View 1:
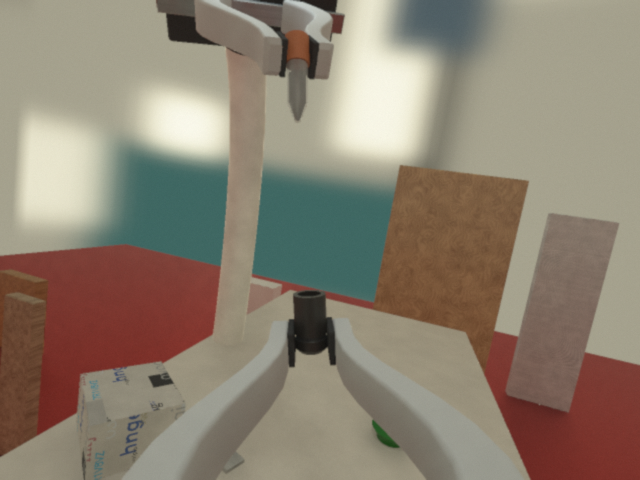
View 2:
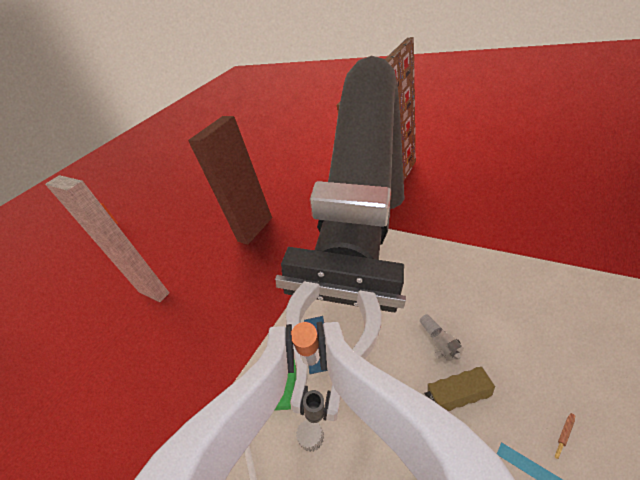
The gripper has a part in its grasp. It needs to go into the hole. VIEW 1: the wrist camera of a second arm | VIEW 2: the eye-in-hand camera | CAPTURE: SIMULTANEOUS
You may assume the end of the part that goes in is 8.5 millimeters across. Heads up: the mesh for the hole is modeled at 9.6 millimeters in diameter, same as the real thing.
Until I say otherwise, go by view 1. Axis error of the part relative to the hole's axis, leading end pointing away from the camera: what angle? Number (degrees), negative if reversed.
-9
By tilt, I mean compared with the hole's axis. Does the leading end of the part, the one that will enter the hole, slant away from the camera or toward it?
toward
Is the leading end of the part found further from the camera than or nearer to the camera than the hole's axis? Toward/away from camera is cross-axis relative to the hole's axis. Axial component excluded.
further
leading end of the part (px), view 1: [297, 121]
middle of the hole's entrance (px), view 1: [309, 293]
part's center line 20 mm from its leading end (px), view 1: [297, 74]
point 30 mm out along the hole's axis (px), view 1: [305, 220]
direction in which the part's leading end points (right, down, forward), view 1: [0.01, 1.00, -0.06]
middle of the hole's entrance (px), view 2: [313, 400]
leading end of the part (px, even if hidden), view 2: [311, 360]
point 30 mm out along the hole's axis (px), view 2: [312, 382]
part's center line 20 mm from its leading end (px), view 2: [307, 347]
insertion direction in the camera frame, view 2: [0.02, 0.69, 0.73]
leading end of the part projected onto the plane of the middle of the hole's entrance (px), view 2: [314, 410]
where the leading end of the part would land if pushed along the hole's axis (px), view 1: [305, 290]
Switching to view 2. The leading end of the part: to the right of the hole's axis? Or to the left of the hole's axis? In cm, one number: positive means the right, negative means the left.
0.01
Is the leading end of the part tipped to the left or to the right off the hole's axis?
right
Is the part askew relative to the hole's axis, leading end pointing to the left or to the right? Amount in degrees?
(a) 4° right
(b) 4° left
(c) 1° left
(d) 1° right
a
